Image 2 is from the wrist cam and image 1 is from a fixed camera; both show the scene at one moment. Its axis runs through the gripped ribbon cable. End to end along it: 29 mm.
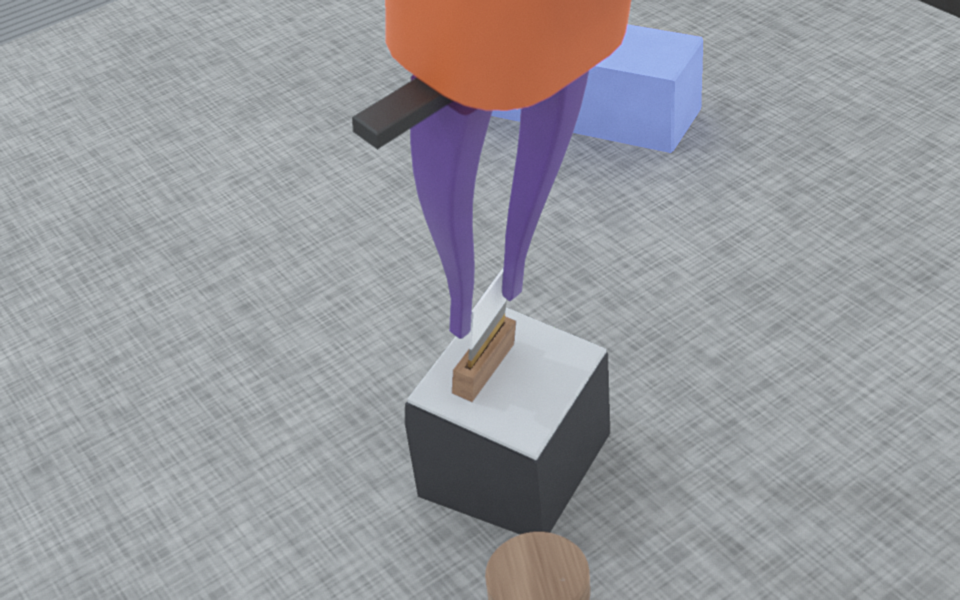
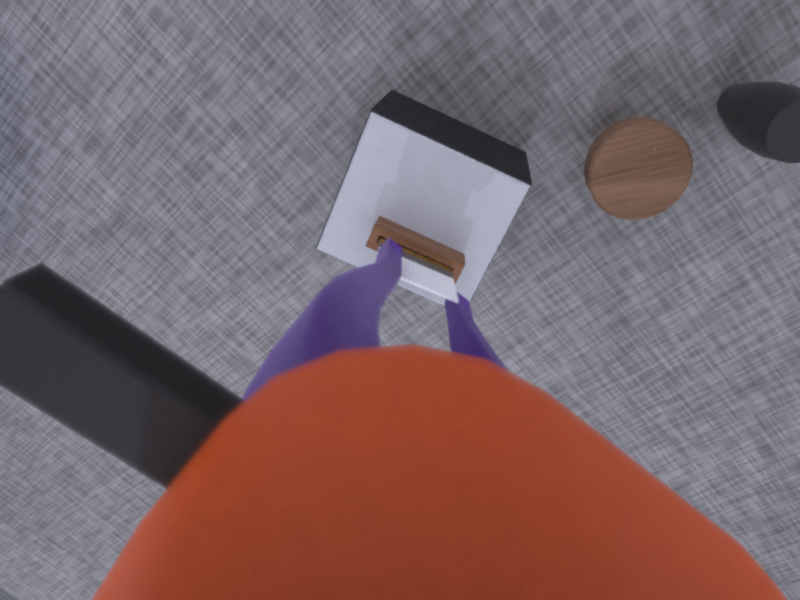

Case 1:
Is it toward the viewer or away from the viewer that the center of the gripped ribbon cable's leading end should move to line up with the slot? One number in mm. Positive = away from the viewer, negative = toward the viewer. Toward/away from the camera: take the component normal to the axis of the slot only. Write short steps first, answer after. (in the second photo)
The second photo: leading end at [415, 255], slot at [415, 255]
The first photo: leading end at [486, 342], slot at [485, 344]
Let g be the gap along the axis, d the offset away from the second photo's camera, and s the offset to the right in the second photo
s ≈ 0.1 mm
In the second photo it looks -0.2 mm out along the axis: 0.28 g + 0.96 d = -0.2
In the first photo it looks 0.5 mm out along the axis: 0.68 g + 0.16 d - 0.71 s = 0.5
Solving: g = 1.0 mm, d = -0.5 mm
Answer: 0.5
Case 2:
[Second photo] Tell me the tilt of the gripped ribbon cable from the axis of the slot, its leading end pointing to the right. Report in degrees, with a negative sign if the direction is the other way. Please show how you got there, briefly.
Leading end at [415, 255]
20 mm back along its center line: [416, 274]
If it were straight, that would be at [411, 274]
The difference has a component of 4.9 px to the right
At about 3.48 px/mm, that's 4.9 / 3.48 = 1.4 mm
Its rear end leans asin(1.4 / 20) = 4° that way, so its leading end points to the left
Answer: -4
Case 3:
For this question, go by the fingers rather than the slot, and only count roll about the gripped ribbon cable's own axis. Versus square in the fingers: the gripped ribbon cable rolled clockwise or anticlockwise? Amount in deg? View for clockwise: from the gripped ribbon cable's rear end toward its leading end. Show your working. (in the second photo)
Across its leading end, its midline runs from [379, 239] to [450, 270]
Square in the fingers, that would run from [385, 230] to [444, 278]
So it's rolled about 15° anticlockwise
Answer: 15 degrees anticlockwise
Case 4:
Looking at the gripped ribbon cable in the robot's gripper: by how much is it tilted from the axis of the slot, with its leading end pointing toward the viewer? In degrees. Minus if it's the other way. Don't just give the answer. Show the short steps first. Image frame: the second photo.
If it were straight, the gripped ribbon cable would be seen about 16° from end-on
It's seen about 16° from end-on
Its rear end leans 16 - 16 = 0°
Answer: 0
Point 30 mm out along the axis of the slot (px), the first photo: [489, 282]
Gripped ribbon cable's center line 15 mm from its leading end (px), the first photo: [488, 314]
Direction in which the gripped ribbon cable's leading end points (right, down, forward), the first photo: [-0.04, 0.65, 0.76]
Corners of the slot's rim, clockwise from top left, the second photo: [379, 235], [453, 268], [450, 275], [376, 242]
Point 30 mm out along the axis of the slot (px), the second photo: [408, 285]
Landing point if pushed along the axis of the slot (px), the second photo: [415, 254]
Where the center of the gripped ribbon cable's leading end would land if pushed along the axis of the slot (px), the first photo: [486, 344]
